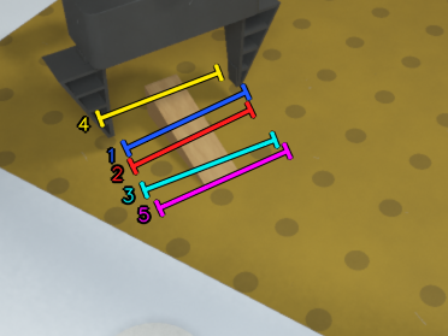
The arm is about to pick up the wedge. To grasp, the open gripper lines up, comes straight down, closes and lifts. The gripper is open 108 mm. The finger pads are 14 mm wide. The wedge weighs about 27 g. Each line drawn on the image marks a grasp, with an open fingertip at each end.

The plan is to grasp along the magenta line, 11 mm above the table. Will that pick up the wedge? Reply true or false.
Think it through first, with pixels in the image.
Open fingertips: [159, 208] and [287, 151]
Way in: clear.
Between the pads: nothing. They close 28 mm to the side of it.
Answer: false
